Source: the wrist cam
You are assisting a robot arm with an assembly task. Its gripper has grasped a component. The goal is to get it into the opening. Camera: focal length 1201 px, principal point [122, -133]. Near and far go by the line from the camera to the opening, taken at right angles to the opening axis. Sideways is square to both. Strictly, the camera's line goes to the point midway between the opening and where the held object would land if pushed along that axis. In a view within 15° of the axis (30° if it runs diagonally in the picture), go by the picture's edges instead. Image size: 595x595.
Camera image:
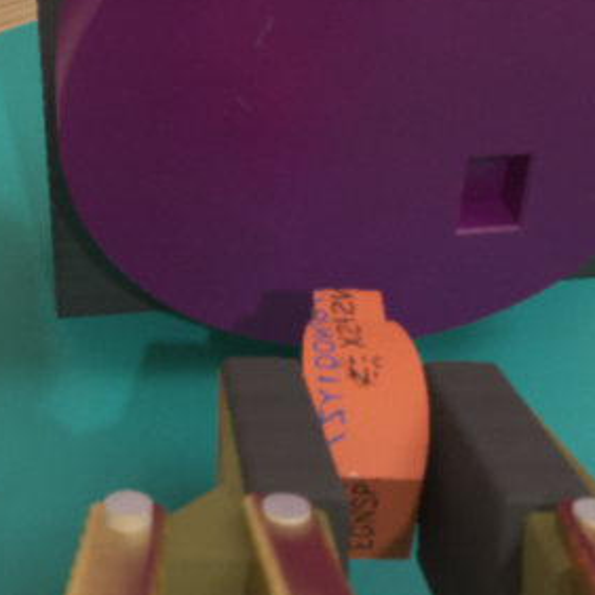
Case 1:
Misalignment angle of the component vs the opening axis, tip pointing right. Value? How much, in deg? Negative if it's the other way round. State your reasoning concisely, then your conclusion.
Tip at [343, 323]
20 mm back along its center line: [360, 453]
If it were straight, that would be at [380, 450]
The difference has a component of 20.1 px left
At about 7.87 px/mm, that's 20.1 / 7.87 = 2.6 mm
Its rear end leans asin(2.6 / 20) = 7° that way, so its tip points right
Answer: +7
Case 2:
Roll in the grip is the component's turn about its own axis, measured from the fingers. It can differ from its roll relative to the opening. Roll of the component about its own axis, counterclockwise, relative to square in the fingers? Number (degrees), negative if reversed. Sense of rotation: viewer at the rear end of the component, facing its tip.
+3
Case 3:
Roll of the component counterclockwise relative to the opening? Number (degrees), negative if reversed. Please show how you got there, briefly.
Across its tip, its midline runs from [312, 322] to [374, 323]
Matched to the opening, that would run from [312, 322] to [374, 324]
So it's rolled about 1° counterclockwise
Answer: +1
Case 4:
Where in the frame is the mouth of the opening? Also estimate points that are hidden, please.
[494, 194]
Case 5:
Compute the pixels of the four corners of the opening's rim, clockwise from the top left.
[469, 160], [532, 156], [518, 227], [458, 231]
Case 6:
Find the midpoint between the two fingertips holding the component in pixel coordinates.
[358, 462]
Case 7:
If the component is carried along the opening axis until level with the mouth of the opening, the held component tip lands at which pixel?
[313, 222]
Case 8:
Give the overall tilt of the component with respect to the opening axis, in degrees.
7
